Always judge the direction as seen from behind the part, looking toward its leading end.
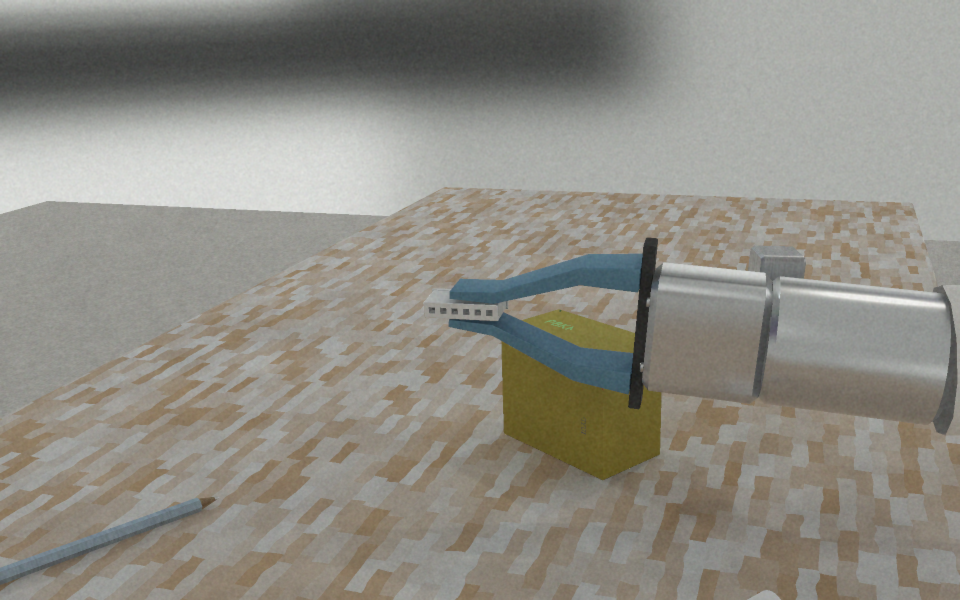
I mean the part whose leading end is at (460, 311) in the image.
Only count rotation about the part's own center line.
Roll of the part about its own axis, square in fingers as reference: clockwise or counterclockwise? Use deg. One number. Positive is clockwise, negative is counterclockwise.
4.4
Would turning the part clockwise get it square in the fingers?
no
